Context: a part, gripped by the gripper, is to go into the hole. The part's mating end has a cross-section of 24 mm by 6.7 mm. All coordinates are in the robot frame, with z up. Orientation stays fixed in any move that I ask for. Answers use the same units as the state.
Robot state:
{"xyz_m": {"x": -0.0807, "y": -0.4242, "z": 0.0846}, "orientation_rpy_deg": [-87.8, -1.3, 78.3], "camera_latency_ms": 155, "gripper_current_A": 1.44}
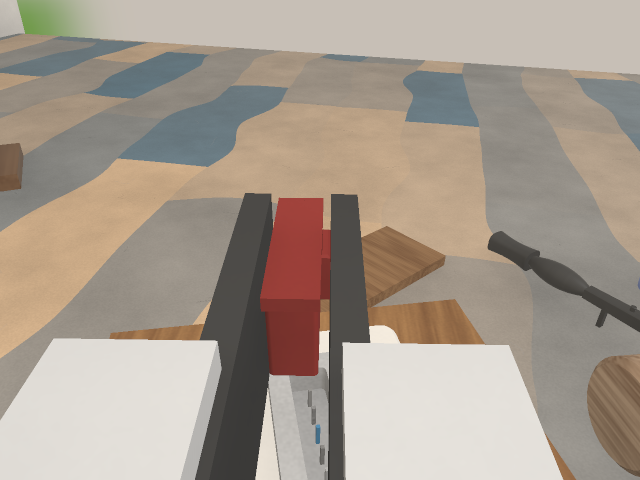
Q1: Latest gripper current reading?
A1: 1.44 A

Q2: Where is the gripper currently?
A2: {"x": -0.0807, "y": -0.4242, "z": 0.0846}

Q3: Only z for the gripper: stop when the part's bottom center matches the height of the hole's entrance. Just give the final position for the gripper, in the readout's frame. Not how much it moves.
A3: {"x": -0.0807, "y": -0.4242, "z": 0.0644}
